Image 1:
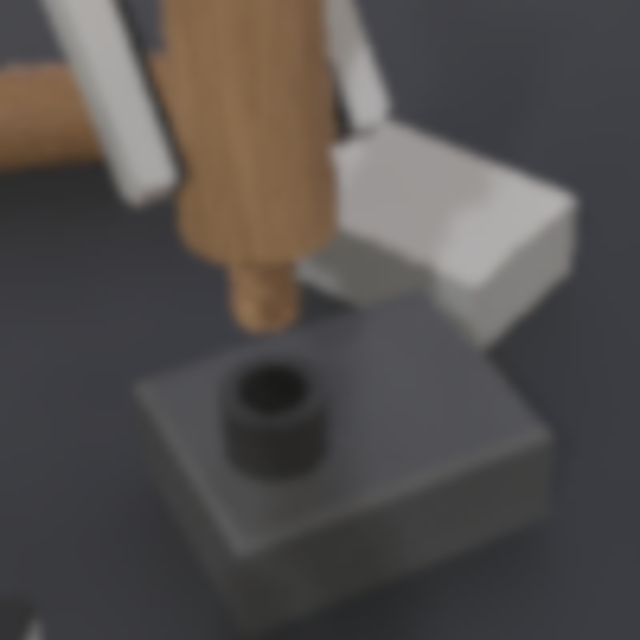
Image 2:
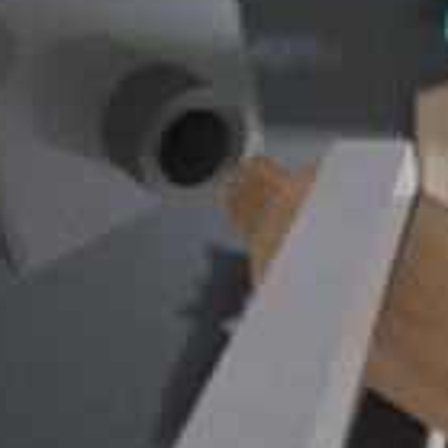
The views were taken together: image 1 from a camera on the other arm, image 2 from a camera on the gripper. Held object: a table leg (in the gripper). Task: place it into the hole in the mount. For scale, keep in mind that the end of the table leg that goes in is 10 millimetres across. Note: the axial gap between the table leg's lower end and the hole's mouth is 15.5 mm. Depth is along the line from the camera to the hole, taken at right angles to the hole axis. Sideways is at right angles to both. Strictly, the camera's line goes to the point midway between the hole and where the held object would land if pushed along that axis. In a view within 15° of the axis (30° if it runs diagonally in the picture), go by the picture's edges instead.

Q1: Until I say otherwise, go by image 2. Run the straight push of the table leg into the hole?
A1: Yes. It's lined up and straight, so guide it straight in.
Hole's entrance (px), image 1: [273, 389]
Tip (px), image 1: [267, 311]
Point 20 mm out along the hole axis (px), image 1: [265, 288]
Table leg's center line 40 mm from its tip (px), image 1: [250, 82]
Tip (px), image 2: [252, 190]
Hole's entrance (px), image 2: [194, 148]
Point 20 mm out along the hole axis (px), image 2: [274, 202]
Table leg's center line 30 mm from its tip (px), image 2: [393, 284]
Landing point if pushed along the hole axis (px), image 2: [192, 148]
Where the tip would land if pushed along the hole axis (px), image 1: [272, 388]
